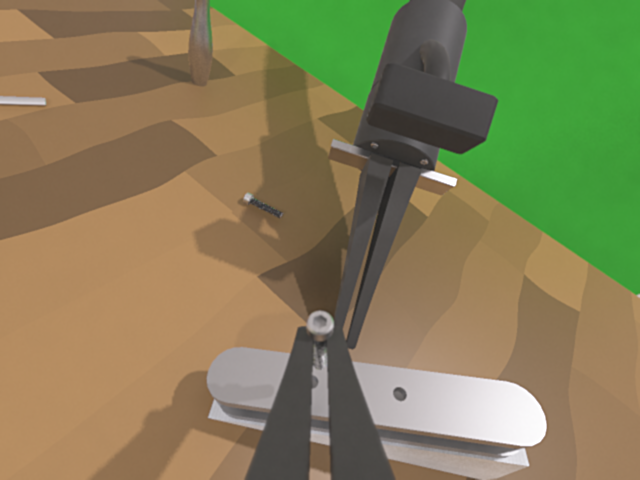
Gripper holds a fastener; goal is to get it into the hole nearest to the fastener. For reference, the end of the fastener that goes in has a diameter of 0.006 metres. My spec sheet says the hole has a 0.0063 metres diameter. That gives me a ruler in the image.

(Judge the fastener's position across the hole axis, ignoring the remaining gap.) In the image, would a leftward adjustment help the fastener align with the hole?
Yes
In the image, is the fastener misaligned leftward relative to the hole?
No
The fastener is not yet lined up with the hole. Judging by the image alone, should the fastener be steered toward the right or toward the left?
Toward the left
